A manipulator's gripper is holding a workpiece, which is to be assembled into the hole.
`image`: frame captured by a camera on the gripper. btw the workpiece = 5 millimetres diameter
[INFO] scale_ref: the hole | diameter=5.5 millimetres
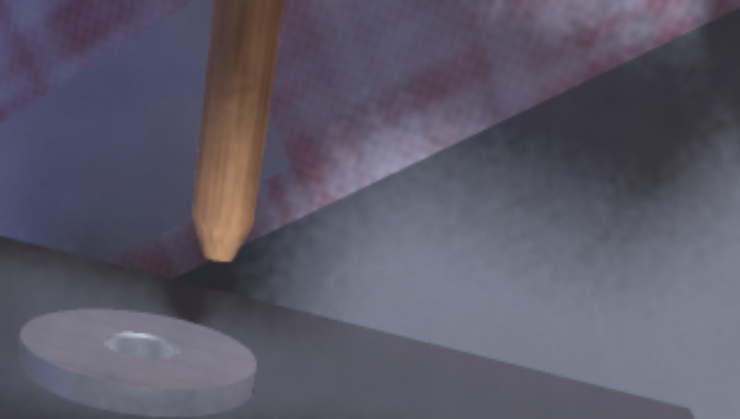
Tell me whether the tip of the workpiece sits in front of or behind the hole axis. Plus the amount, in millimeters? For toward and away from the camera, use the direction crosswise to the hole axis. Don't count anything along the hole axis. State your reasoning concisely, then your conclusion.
Tip at (217, 257), hole at (142, 345)
Gap along the axis ≈ 6.2 mm
Pushed straight in, it lands at (208, 331)
Its miss has a component of 23.2 px away from the viewer
Scale that way ≈ 3.66 px/mm
Offset = 23.2 / 3.66 = 6.3 mm
Final answer: behind, 6.3 mm

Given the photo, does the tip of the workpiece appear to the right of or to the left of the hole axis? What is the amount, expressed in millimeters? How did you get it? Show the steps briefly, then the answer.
Tip at (217, 257), hole at (142, 345)
Gap along the axis ≈ 6.2 mm
Pushed straight in, it lands at (208, 331)
Its miss has a component of 64.4 px to the right
Scale that way ≈ 12.3 px/mm
Offset = 64.4 / 12.3 = 5.2 mm
Final answer: right, 5.2 mm

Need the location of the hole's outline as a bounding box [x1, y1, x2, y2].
[106, 333, 177, 357]

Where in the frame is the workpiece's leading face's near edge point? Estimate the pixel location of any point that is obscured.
(218, 260)

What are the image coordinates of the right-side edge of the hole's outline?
(177, 350)

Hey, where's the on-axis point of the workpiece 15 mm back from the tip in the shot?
(243, 47)

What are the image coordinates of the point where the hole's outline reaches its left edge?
(106, 339)

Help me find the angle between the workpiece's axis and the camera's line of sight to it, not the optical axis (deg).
79°

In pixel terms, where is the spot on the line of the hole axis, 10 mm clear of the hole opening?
(153, 211)

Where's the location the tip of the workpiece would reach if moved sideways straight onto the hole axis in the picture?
(149, 264)
